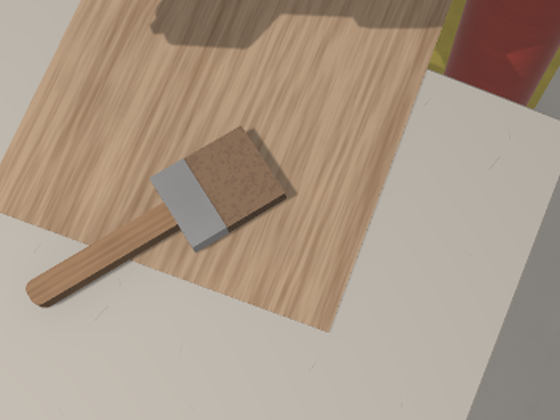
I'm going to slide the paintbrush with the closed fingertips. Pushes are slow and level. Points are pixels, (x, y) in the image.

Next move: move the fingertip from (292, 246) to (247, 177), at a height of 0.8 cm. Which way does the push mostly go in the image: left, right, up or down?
up

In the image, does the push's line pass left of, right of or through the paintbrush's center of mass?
Right of it

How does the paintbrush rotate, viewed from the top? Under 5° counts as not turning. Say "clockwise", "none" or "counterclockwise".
counterclockwise
